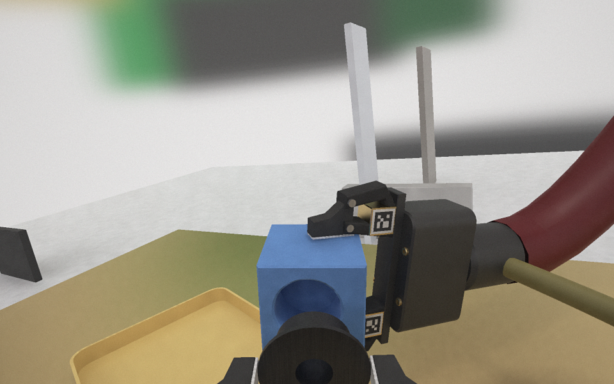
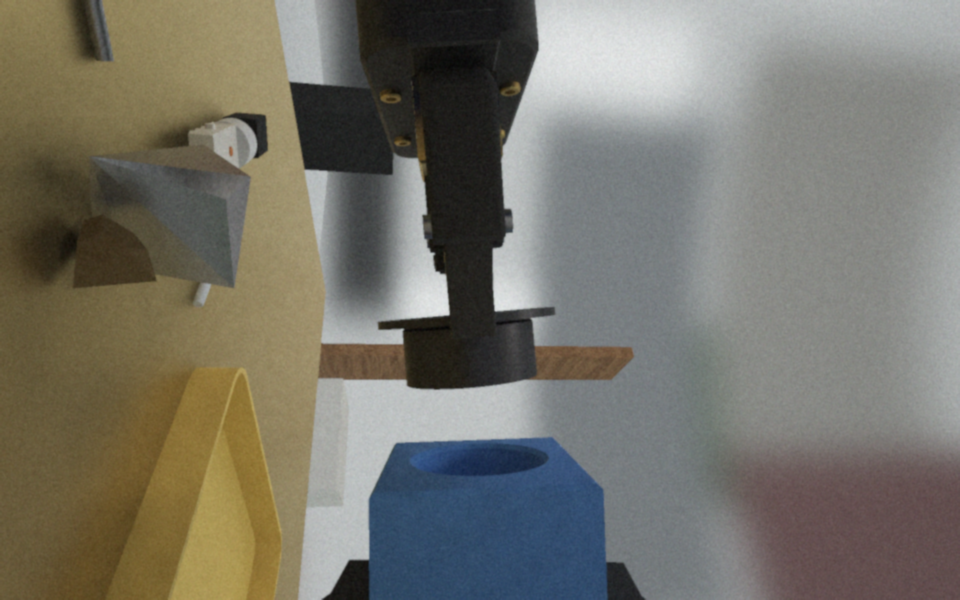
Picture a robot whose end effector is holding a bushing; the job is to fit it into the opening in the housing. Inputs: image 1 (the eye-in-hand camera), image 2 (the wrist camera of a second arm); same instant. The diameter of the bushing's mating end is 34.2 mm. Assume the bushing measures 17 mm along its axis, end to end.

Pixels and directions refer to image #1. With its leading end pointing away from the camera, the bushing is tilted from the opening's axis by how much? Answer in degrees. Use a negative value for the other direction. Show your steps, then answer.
Leading end at (313, 342)
10 mm back along its center line: (313, 360)
If it were straight, that would be at (313, 358)
The difference has a component of 1.2 px farther from the camera
At about 1.96 px/mm, that's 1.2 / 1.96 = 0.6 mm
Its rear end leans asin(0.6 / 10) = 3° that way, so its leading end points closer to the camera
Answer: -3
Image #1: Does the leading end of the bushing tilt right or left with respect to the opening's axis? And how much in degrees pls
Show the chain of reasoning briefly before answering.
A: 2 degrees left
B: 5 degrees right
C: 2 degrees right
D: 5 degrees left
Leading end at (313, 342)
10 mm back along its center line: (313, 360)
If it were straight, that would be at (313, 358)
The difference has a component of 1.0 px right
At about 2.36 px/mm, that's 1.0 / 2.36 = 0.4 mm
Its rear end leans asin(0.4 / 10) = 2° that way, so its leading end points left
Answer: A
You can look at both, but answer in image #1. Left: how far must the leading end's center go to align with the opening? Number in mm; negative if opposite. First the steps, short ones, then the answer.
Leading end at (313, 342), opening at (307, 310)
Gap along the axis ≈ 21.3 mm
Pushed straight in, it lands at (314, 313)
Its miss has a component of 7.0 px right
Scale that way ≈ 1.97 px/mm
Offset = 7.0 / 1.97 = 3.6 mm
Answer: 3.6
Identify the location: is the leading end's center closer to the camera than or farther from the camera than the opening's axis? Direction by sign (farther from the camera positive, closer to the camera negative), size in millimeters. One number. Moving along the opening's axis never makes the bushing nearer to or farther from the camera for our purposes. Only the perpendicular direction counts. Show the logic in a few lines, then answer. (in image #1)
Image #1: leading end at (313, 342), opening at (307, 310)
Image #2: leading end at (471, 378), opening at (479, 457)
Let g be the gap along the axis, d the offset away from image #1's camera, and s the offset to the right in image #1
s ≈ 3.6 mm
In image #1 it looks 13.3 mm out along the axis: 0.57 g + 0.82 d - 0.01 s = 13.3
In image #2 it looks 20.0 mm out along the axis: 0.97 g - 0.22 s = 20.0
Solving: g = 21.4 mm, d = 1.4 mm
Answer: 1.4
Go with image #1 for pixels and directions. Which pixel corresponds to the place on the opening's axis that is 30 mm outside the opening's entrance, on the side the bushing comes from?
(304, 353)
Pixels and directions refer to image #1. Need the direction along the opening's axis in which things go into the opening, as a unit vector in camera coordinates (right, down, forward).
[0.04, -0.28, 0.96]
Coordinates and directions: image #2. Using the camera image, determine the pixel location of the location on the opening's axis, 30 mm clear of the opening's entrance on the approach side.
(476, 344)
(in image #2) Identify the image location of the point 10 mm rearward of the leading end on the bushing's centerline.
(468, 340)
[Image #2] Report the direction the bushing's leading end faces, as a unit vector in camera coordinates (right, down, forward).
[0.08, 1.00, -0.01]
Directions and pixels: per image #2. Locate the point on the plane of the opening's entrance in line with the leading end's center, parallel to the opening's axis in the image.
(473, 460)
